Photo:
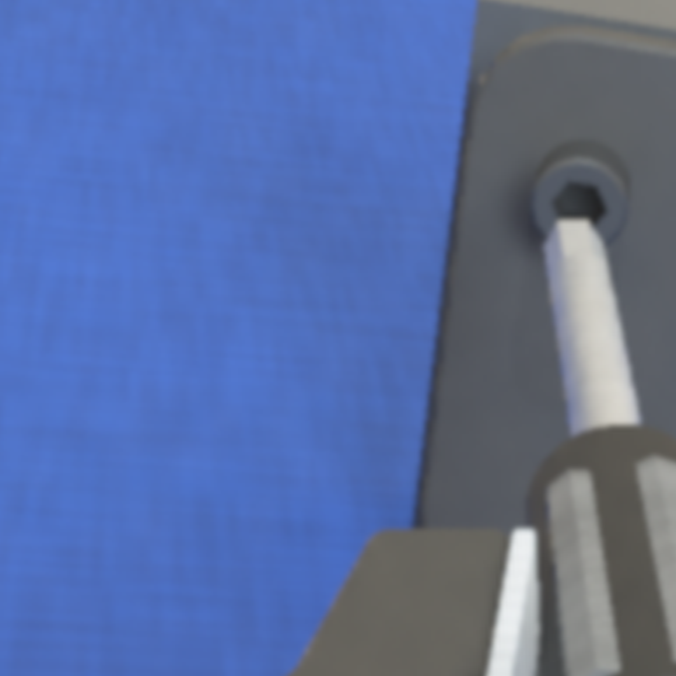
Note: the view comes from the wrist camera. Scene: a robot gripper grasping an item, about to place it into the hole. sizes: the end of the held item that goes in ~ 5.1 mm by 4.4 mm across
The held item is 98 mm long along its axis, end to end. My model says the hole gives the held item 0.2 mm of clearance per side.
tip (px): (573, 243)
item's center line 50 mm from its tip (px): (612, 464)
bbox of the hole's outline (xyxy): [552, 181, 606, 232]
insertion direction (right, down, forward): [0.00, -0.42, 0.91]
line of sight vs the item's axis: 19 degrees
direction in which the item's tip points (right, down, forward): [-0.11, -0.43, 0.90]
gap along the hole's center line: 23.3 mm
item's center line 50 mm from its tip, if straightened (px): (535, 461)
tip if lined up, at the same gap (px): (565, 284)
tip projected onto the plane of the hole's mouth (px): (586, 169)
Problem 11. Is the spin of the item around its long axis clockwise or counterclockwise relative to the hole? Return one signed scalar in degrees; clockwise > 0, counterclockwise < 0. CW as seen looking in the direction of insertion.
-10
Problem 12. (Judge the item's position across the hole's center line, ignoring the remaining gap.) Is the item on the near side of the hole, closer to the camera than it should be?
Yes
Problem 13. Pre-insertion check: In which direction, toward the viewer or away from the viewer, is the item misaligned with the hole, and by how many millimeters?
Toward the viewer, 3.9 mm
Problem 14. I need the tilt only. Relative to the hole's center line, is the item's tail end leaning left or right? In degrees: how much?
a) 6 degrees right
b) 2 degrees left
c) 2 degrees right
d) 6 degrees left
a
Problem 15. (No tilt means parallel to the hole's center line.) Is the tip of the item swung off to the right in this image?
No.
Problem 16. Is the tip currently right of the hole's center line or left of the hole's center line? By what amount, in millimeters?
0.0 mm
